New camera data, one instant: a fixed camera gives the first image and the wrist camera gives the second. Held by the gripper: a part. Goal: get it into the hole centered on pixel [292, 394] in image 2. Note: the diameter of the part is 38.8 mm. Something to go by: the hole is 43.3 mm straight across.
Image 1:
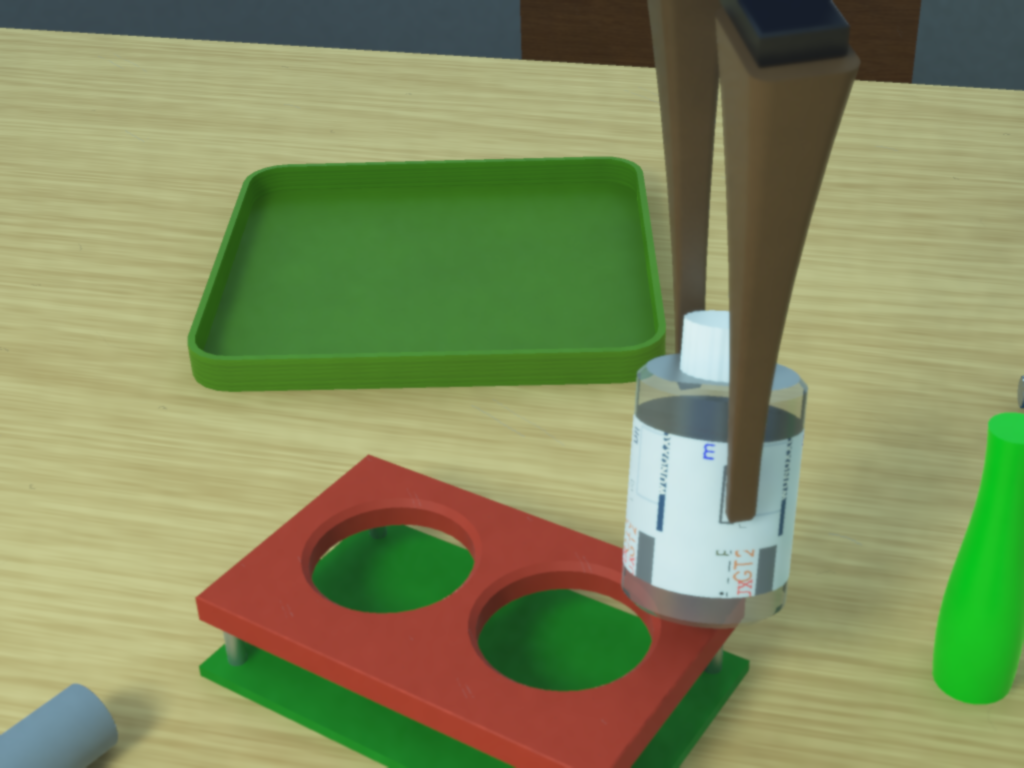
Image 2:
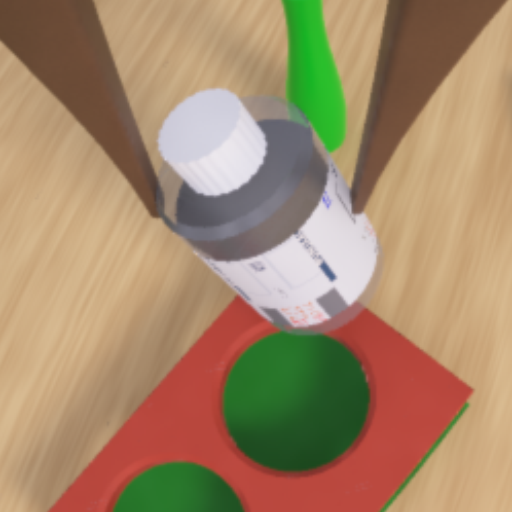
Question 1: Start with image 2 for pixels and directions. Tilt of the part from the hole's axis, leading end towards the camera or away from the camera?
Towards
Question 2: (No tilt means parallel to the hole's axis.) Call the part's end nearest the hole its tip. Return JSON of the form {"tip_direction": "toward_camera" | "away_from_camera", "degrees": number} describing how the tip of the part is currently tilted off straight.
{"tip_direction": "toward_camera", "degrees": 11}
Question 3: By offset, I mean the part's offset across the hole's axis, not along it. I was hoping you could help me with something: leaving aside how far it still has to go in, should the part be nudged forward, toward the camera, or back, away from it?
forward
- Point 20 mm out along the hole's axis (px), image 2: (285, 379)
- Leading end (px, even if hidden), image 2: (318, 273)
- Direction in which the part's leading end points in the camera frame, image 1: [-0.05, 0.96, 0.26]
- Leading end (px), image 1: (702, 597)
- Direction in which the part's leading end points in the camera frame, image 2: [0.43, 0.40, 0.81]
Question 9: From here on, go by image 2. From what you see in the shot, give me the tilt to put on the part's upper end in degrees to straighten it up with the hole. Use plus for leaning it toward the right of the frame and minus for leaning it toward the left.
15°
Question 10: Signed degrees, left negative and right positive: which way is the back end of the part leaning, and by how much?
-15°
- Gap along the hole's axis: 10.5 mm
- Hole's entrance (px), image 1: (564, 622)
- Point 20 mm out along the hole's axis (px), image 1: (563, 558)
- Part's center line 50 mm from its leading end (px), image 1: (720, 394)
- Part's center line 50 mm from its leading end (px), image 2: (237, 172)
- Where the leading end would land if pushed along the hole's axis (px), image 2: (321, 286)
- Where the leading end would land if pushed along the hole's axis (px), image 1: (700, 631)
